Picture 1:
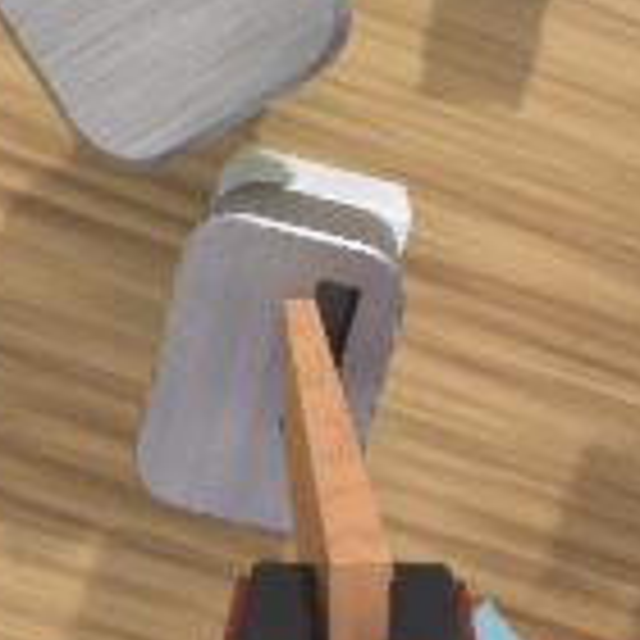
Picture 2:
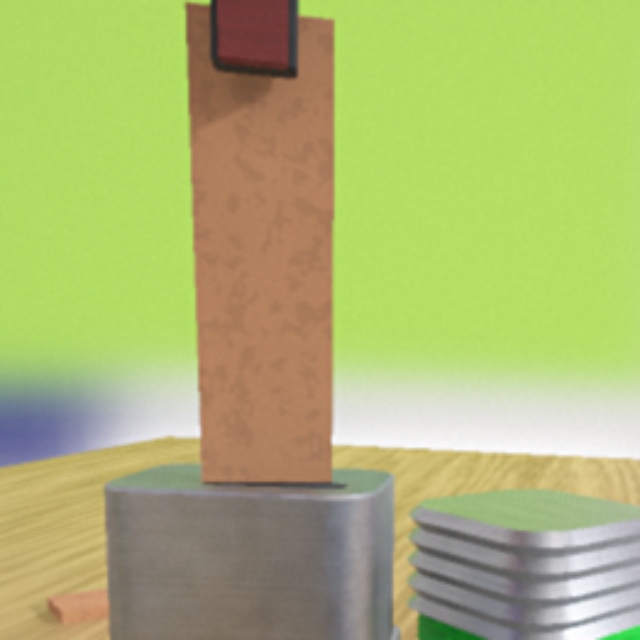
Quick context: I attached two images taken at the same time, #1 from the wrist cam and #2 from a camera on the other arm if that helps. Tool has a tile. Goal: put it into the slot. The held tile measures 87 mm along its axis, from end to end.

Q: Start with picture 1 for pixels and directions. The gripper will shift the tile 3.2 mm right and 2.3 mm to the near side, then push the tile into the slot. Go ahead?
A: No. Tilt the tile's back end 7° left, pivoting on its tip. Twist it 14° clockwise, as seen from its back end. Then make that move, and slide it straight in.
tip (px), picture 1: [298, 370]
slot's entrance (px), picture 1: [319, 360]
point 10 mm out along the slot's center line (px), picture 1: [317, 379]
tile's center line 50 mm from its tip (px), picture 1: [322, 502]
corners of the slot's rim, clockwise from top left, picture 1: [318, 278], [362, 289], [320, 439], [278, 429]
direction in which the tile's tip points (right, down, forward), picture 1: [-0.13, -0.22, 0.97]
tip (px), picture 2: [268, 479]
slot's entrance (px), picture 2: [277, 484]
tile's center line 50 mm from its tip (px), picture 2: [265, 227]
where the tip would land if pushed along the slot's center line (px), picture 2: [268, 481]
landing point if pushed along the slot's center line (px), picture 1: [298, 370]
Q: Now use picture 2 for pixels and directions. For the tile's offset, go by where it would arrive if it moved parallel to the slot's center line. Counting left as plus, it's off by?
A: 1.7 mm
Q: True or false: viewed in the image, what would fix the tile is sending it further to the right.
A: True
